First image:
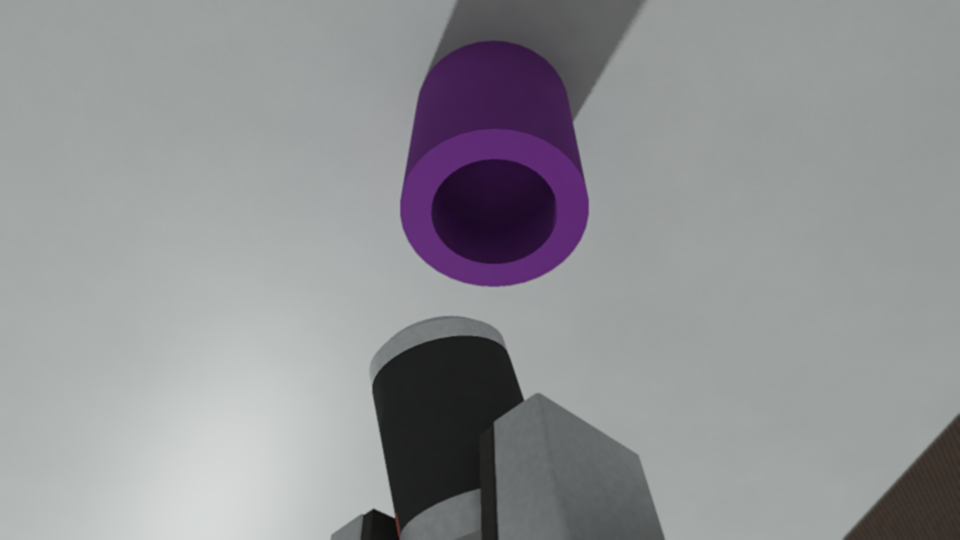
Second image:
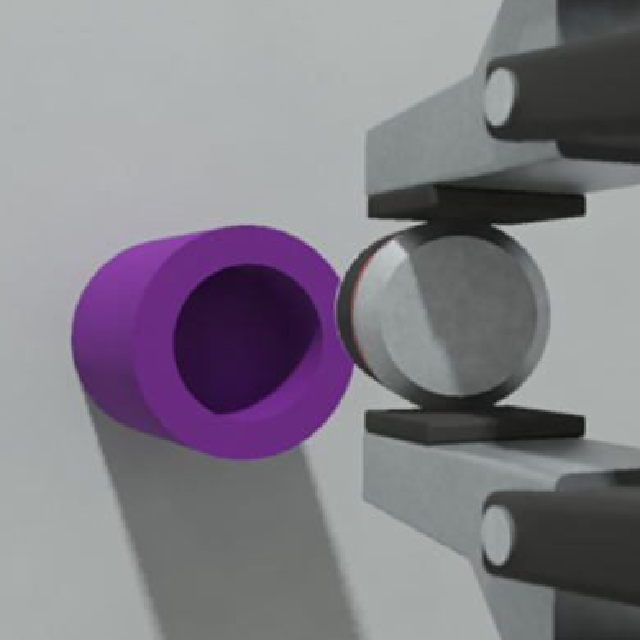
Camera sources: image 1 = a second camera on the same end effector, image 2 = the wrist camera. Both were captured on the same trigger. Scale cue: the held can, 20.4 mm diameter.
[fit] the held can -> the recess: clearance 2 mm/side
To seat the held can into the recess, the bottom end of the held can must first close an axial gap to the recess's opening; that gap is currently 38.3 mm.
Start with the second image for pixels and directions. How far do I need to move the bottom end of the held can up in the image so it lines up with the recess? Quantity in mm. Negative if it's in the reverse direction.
-5.2
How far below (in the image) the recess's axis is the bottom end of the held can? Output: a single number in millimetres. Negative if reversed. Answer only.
-5.2
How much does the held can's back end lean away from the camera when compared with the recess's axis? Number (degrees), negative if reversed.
-19
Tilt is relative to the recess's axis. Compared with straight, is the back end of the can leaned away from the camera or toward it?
Toward the camera
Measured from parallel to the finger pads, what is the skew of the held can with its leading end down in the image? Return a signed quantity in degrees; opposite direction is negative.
-1
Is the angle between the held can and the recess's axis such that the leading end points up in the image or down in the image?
Up
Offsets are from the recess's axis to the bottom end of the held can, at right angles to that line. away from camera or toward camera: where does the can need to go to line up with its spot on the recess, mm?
toward camera, 7.8 mm
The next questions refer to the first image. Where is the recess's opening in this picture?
(494, 214)
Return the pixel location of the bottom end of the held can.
(435, 349)
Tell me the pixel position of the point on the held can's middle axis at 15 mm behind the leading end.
(458, 439)
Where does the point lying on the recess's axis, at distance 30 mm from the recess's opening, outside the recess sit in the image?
(496, 320)
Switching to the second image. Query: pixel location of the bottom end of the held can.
(411, 310)
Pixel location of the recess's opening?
(250, 342)
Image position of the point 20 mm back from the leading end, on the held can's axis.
(438, 313)
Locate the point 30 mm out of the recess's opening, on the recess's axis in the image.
(329, 347)
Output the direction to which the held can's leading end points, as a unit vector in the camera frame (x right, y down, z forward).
[-0.19, 0.01, 0.98]
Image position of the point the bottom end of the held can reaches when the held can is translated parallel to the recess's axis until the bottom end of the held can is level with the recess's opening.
(298, 310)
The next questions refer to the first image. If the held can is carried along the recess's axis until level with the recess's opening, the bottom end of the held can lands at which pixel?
(446, 206)
